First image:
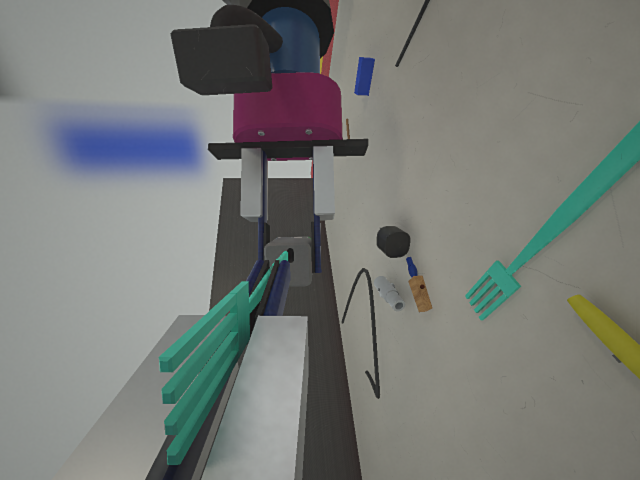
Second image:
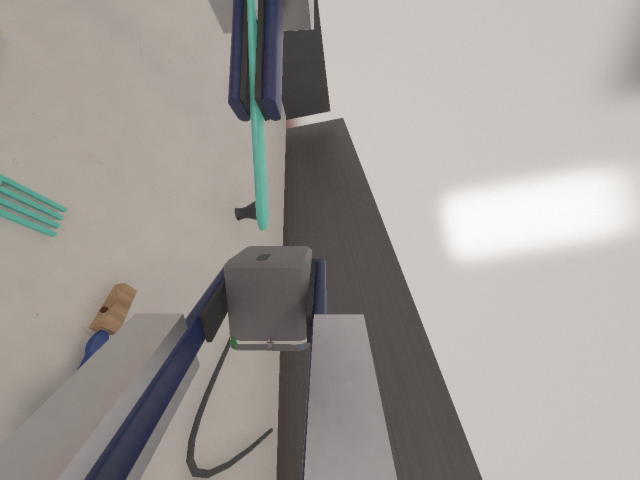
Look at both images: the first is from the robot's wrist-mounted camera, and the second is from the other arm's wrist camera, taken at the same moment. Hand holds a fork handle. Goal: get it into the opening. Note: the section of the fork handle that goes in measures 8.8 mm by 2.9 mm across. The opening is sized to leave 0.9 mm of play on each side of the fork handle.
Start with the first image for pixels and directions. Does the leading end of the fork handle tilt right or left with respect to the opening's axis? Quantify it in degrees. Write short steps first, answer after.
Leading end at [286, 256]
50 mm back along its center line: [269, 278]
If it were straight, that would be at [269, 278]
The difference has a component of 0.0 px right
At about 2.22 px/mm, that's 0.0 / 2.22 = 0.0 mm
Its tail end leans asin(0.0 / 50) = 0° that way
Final answer: 0°
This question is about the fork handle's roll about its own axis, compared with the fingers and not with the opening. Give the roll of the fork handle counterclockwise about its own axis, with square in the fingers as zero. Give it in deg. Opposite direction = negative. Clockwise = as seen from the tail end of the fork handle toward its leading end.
0
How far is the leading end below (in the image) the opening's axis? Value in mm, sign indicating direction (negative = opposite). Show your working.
Leading end at [286, 256], opening at [290, 255]
Gap along the axis ≈ 11.6 mm
Pushed straight in, it lands at [289, 253]
Its miss has a component of 2.2 px toward the top of the picture
Scale that way ≈ 1.4 px/mm
Offset = 2.2 / 1.4 = 1.6 mm
Final answer: -1.6
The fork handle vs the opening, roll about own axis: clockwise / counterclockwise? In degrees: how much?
clockwise, 2°
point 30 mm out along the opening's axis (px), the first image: [283, 265]
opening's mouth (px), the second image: [263, 257]
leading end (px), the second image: [263, 229]
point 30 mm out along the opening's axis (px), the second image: [259, 181]
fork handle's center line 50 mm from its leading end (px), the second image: [255, 89]
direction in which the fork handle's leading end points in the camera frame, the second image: [0.01, 0.98, 0.19]
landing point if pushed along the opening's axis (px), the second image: [264, 258]
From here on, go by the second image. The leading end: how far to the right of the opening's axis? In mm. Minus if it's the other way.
0.5
